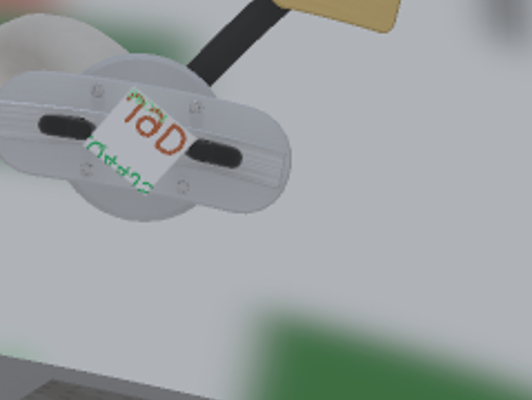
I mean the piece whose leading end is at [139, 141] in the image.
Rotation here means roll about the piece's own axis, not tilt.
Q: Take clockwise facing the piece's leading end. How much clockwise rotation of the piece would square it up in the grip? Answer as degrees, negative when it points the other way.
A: -31
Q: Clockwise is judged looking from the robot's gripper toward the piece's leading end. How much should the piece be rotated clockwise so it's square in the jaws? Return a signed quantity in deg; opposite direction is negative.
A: +31
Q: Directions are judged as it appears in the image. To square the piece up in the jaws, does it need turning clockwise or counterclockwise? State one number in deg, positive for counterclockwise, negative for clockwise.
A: +31
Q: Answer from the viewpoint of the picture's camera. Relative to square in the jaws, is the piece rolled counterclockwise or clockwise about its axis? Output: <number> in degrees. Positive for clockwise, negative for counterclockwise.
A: +31
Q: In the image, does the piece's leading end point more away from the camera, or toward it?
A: Toward
